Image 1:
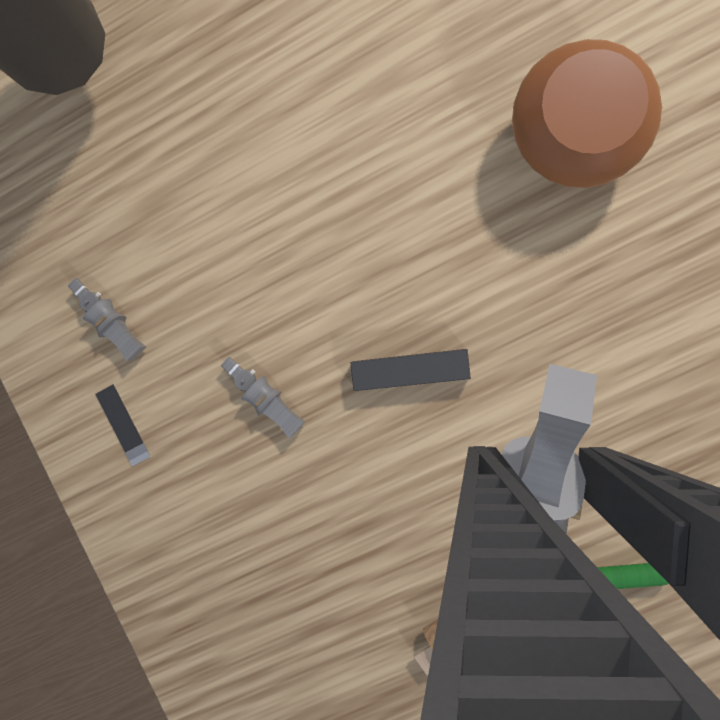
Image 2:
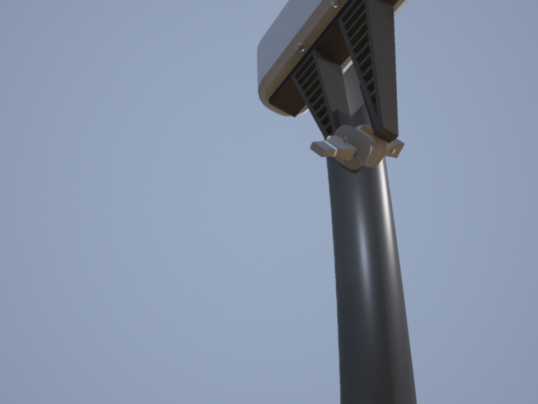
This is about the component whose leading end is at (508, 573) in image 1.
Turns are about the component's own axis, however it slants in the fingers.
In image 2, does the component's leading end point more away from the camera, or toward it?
Toward

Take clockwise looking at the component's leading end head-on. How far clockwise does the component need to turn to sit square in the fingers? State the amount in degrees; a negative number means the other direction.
21

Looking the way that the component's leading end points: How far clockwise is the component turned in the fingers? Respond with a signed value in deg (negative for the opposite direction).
21

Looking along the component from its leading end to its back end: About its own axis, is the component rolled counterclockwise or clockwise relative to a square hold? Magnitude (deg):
21° counterclockwise

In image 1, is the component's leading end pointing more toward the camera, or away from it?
Away
